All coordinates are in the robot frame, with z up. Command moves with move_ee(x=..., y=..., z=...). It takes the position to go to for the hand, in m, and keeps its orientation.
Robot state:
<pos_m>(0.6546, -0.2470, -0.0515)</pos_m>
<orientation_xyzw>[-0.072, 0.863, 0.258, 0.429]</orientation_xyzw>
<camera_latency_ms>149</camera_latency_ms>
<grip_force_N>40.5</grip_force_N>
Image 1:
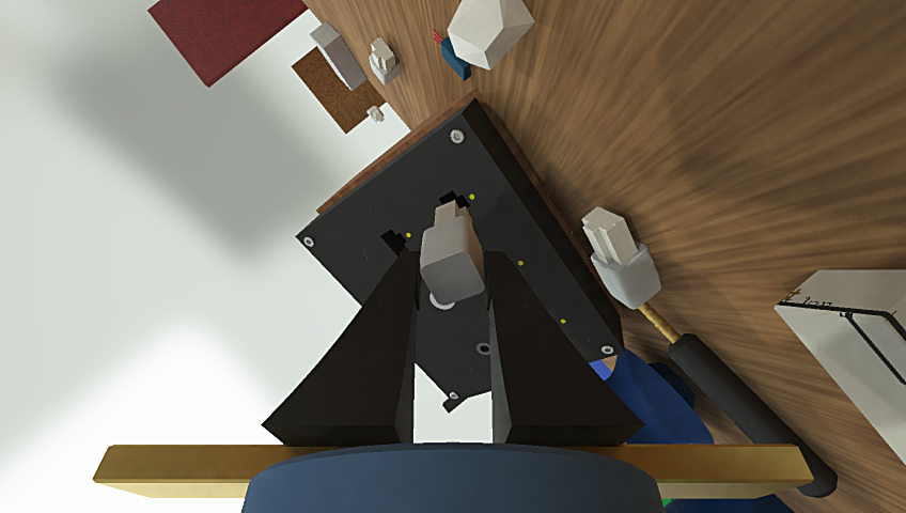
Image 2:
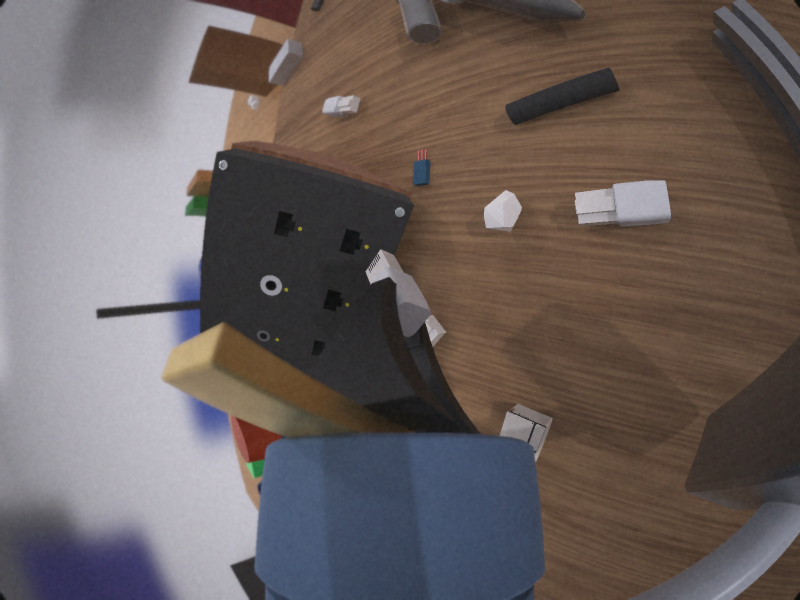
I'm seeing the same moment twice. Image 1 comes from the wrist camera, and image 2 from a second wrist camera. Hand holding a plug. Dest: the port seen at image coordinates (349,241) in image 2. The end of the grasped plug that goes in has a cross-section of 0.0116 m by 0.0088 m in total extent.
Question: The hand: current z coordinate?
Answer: -0.0515 m
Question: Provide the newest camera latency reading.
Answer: 149 ms
